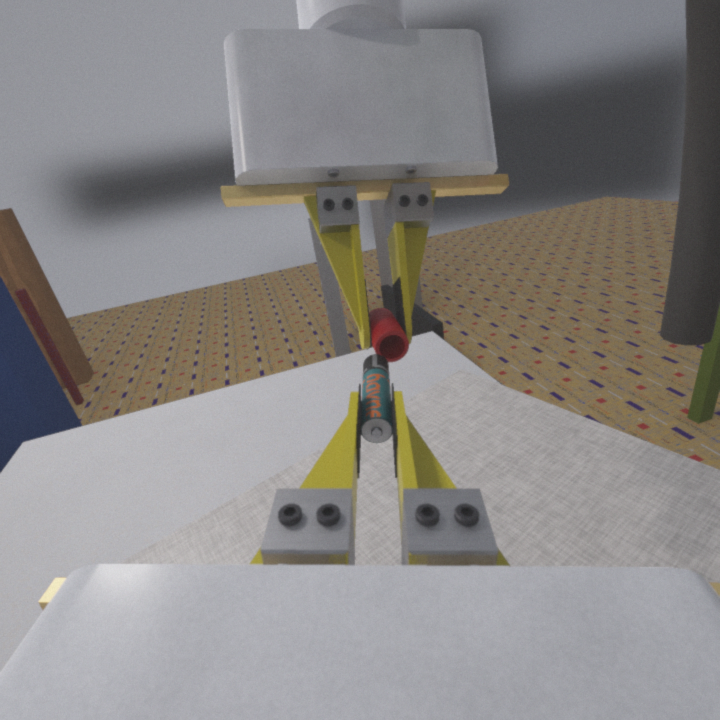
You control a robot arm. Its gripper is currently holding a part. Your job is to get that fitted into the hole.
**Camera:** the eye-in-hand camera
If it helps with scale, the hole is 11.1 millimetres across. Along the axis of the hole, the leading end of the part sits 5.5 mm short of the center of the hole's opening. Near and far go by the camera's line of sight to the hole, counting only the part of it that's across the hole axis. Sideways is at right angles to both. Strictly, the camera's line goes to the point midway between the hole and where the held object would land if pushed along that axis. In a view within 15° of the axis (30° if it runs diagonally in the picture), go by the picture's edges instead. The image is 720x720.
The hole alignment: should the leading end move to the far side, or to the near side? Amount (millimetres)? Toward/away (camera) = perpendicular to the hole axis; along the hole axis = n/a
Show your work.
Leading end at [375, 365], hole at [392, 347]
Gap along the axis ≈ 5.5 mm
Pushed straight in, it lands at [373, 358]
Its miss has a component of 3.0 px to the far side
Scale that way ≈ 2.1 px/mm
Offset = 3.0 / 2.1 = 1.4 mm
So: 1.4 mm to the near side
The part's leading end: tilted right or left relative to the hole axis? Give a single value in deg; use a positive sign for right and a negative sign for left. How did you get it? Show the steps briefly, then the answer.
Leading end at [375, 365]
30 mm back along its center line: [376, 406]
If it were straight, that would be at [391, 404]
The difference has a component of 14.6 px left
At about 2.88 px/mm, that's 14.6 / 2.88 = 5.1 mm
Its tail end leans asin(5.1 / 30) = 10° that way, so its leading end points right
So: +10
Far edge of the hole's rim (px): [396, 357]
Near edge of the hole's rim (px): [387, 336]
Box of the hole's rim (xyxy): [379, 334, 405, 358]
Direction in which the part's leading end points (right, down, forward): [0.03, -0.46, 0.89]
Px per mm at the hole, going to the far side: 2.1
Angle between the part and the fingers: 0°
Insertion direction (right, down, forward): [-0.15, -0.45, 0.88]
